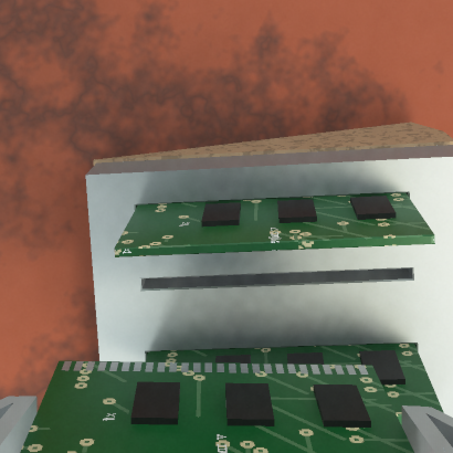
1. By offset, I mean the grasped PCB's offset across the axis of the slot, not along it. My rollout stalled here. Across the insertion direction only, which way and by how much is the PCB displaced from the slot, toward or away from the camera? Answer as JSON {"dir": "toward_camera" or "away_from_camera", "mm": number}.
{"dir": "away_from_camera", "mm": 7}

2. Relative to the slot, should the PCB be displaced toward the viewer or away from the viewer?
Toward the viewer

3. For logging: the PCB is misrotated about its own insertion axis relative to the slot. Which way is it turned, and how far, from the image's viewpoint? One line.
clockwise 4 degrees

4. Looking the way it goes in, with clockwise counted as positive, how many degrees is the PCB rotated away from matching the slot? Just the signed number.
+4

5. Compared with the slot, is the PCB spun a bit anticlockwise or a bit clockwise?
clockwise

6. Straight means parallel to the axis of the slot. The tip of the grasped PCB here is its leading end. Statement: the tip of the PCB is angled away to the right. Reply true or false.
false

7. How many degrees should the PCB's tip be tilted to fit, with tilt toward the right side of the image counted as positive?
4°

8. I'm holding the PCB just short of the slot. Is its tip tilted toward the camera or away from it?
Away from the camera.

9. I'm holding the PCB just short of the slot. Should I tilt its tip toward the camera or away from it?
Toward the camera.

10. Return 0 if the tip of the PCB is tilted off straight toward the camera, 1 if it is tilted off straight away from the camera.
1

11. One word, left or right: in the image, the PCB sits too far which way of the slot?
left

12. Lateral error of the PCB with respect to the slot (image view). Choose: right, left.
Left
